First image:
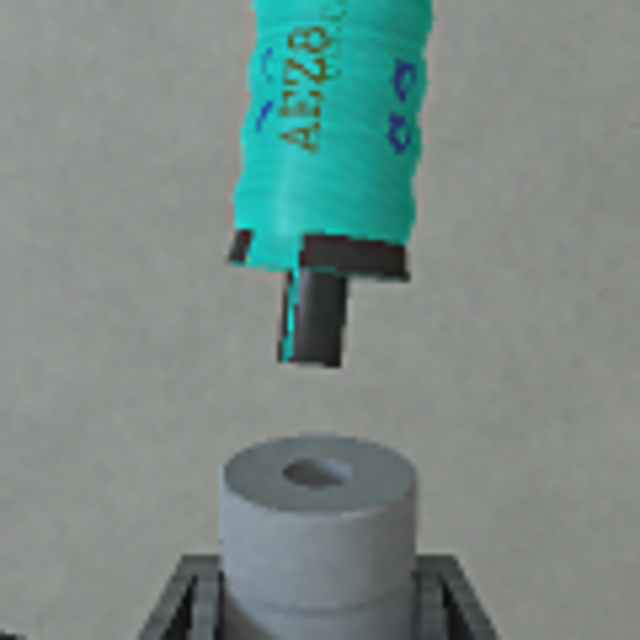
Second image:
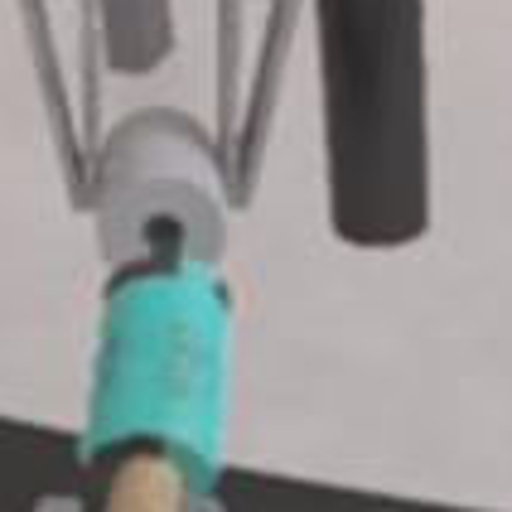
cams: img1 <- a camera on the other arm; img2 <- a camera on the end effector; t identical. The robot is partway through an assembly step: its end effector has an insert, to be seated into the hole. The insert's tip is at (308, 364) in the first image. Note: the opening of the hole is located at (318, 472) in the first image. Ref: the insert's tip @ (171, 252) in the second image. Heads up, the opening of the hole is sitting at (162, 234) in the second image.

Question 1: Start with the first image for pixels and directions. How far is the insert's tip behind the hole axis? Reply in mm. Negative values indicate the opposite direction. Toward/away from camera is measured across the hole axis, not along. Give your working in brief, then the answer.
The first image: tip at (308, 364), hole at (318, 472)
The second image: tip at (171, 252), hole at (162, 234)
Let g be the gap along the axis, d the offset away from the first image's camera, and s the offset to the right in the first image
s ≈ -0.8 mm
In the first image it looks 8.8 mm out along the axis: 0.91 g + 0.42 d = 8.8
In the second image it looks 2.3 mm out along the axis: 0.46 g + 0.89 d - 0.04 s = 2.3
Solving: g = 11.2 mm, d = -3.2 mm
Answer: -3.2
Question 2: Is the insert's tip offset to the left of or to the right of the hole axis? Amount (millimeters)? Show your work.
Tip at (308, 364), hole at (318, 472)
Gap along the axis ≈ 11.1 mm
Pushed straight in, it lands at (309, 487)
Its miss has a component of 9.3 px to the left
Scale that way ≈ 11.9 px/mm
Offset = 9.3 / 11.9 = 0.8 mm
Answer: left, 0.8 mm
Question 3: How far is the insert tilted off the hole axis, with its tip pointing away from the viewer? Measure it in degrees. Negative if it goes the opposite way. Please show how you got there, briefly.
If it were straight, the insert would be seen about 69° from end-on
It's seen about 89° from end-on
Its back end leans 89 - 69 = 20° away from the viewer, so its tip points toward the viewer
Answer: -20
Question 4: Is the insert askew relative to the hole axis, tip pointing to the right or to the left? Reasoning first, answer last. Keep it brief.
Tip at (308, 364)
20 mm back along its center line: (333, 121)
If it were straight, that would be at (308, 122)
The difference has a component of 25.2 px to the right
At about 12.52 px/mm, that's 25.2 / 12.52 = 2.0 mm
Its back end leans asin(2.0 / 20) = 6° that way, so its tip points to the left
Answer: left
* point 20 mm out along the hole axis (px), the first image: (318, 248)
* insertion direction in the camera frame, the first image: [0.00, 0.99, 0.15]
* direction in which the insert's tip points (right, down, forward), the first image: [-0.10, 0.98, -0.18]
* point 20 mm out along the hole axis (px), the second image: (166, 312)
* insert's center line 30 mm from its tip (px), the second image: (150, 459)
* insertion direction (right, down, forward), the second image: [0.01, -0.32, 0.95]
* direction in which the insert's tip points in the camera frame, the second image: [0.10, -0.61, 0.78]
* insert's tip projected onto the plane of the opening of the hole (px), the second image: (168, 212)
